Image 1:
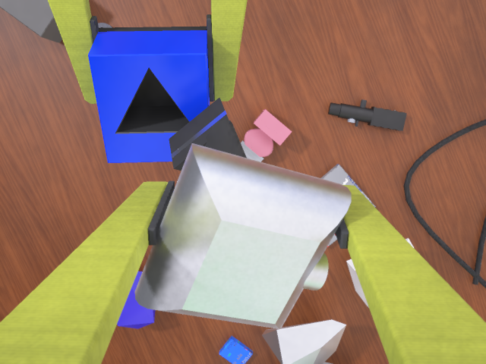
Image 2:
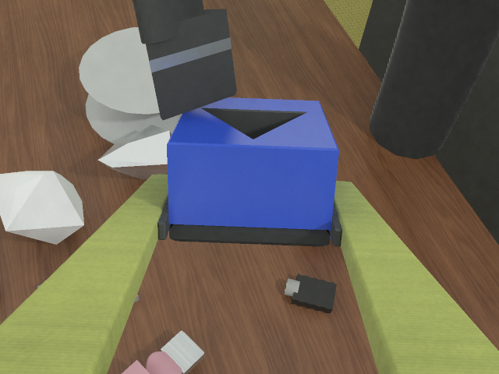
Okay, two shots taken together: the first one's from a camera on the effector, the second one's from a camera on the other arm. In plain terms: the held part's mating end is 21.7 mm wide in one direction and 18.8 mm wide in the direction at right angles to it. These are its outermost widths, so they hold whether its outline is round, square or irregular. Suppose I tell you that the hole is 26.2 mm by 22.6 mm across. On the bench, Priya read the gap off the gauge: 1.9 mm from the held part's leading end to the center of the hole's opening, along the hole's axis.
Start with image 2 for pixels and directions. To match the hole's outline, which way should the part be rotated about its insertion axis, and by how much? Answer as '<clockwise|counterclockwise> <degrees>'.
counterclockwise 23

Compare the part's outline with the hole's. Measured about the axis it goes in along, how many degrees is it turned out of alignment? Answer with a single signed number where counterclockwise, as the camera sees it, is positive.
-23 degrees

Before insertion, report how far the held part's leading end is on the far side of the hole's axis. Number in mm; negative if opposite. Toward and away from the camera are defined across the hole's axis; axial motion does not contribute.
+7.1

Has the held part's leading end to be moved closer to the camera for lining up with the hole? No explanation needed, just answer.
yes

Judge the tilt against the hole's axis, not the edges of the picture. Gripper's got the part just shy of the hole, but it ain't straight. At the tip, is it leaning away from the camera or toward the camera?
Away

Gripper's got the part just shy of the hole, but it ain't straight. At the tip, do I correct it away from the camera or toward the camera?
Toward

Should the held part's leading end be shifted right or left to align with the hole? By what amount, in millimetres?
16.3 mm right

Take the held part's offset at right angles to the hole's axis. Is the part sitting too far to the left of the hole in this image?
Yes

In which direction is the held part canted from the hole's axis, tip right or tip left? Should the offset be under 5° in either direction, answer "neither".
right
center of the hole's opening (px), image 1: (153, 112)
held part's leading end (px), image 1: (205, 130)
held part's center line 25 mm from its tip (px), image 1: (217, 166)
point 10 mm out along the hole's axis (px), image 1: (151, 128)
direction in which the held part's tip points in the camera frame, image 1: [-0.19, -0.51, 0.84]
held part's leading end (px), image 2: (187, 101)
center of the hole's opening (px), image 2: (253, 118)
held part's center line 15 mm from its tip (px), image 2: (177, 41)
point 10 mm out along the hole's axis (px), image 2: (255, 77)
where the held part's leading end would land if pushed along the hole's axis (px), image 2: (187, 109)
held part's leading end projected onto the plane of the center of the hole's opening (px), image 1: (205, 127)

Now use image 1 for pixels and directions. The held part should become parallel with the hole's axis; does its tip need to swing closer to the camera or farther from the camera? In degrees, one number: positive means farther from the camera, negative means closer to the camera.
-7

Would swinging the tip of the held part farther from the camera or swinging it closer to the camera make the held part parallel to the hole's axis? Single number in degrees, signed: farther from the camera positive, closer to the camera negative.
-7
